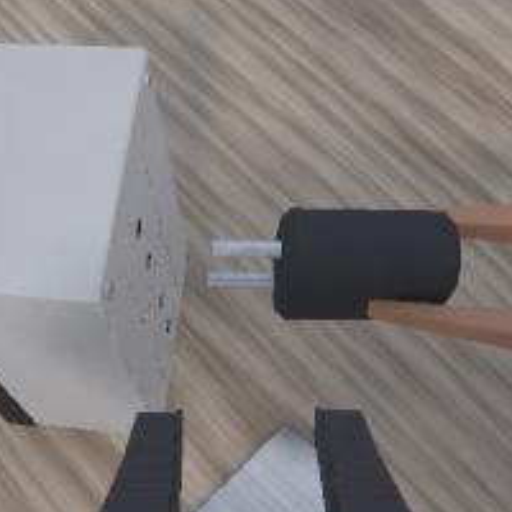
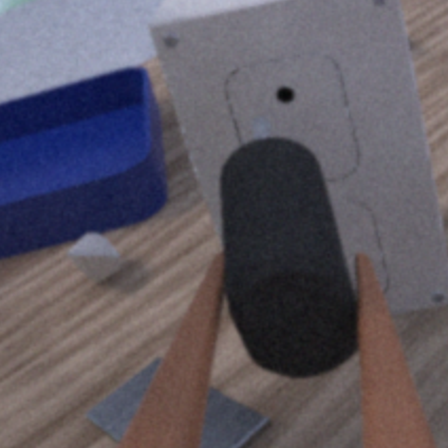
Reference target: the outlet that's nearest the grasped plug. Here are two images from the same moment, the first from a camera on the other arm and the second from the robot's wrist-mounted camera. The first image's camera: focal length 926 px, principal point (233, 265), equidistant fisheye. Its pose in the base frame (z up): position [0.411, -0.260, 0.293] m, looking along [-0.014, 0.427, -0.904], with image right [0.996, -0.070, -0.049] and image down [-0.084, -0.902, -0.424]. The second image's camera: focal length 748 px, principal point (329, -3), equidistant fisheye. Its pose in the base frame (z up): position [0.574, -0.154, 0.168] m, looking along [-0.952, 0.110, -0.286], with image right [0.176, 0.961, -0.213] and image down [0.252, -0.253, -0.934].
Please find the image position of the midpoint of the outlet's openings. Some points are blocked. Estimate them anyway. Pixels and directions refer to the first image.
(143, 245)

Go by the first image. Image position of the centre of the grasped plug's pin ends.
(208, 264)

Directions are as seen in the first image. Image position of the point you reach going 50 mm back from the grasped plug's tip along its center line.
(399, 266)

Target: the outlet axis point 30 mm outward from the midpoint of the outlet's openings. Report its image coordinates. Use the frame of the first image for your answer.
(257, 254)

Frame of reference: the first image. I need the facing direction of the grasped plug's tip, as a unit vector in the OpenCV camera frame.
[-1.00, -0.01, -0.07]

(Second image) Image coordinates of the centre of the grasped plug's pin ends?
(270, 152)

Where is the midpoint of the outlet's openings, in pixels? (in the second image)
(293, 125)

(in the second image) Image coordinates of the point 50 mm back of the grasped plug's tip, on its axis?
(291, 286)

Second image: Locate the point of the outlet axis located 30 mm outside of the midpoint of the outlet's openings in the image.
(288, 180)

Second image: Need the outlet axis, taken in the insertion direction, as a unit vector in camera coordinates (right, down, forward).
[0.00, -0.29, 0.96]

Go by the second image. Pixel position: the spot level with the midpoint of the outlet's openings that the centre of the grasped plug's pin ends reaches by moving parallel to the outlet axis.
(274, 122)

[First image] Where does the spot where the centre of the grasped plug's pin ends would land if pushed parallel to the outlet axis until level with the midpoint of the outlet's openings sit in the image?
(140, 258)

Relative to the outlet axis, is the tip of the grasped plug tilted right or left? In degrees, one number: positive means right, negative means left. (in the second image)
-9

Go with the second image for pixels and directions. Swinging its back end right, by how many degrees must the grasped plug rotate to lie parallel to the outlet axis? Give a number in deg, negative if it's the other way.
-9

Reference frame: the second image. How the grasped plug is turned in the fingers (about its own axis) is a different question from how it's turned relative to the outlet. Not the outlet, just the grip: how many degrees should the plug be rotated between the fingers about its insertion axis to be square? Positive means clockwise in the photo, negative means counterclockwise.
12°

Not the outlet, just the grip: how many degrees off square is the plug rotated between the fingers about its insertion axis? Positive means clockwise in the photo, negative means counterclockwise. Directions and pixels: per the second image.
-12°

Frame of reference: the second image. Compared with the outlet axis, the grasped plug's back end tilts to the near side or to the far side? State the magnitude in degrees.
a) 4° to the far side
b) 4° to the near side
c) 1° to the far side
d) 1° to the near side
a

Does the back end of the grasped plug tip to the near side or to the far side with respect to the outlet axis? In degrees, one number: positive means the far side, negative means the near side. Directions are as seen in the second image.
4

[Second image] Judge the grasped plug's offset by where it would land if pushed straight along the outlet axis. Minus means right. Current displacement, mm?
5.2 mm

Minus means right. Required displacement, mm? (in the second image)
-5.2 mm

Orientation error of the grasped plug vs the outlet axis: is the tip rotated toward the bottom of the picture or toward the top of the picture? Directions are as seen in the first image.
down

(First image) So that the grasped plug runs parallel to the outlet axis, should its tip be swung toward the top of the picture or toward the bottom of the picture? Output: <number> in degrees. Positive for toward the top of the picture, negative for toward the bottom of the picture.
4
